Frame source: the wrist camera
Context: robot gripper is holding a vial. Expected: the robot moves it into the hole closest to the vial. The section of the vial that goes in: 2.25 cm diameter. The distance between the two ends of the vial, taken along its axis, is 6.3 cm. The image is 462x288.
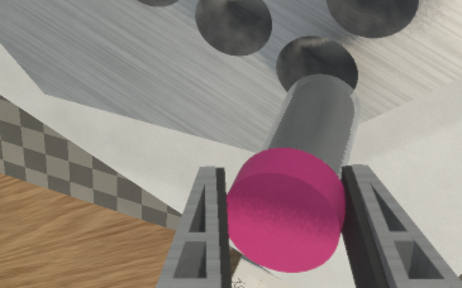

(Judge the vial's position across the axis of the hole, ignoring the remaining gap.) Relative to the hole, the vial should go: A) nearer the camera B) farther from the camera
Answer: A
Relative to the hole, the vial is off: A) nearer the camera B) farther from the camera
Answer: B
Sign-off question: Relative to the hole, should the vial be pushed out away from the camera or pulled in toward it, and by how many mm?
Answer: In toward the camera, 3.0 mm
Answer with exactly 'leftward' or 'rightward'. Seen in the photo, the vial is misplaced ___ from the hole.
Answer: rightward
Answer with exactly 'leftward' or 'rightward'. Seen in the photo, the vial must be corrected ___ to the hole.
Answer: leftward
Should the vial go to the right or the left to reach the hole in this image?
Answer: The left
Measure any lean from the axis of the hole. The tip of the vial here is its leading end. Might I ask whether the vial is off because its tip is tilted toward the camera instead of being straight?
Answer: No
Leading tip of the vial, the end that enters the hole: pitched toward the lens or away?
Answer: Away
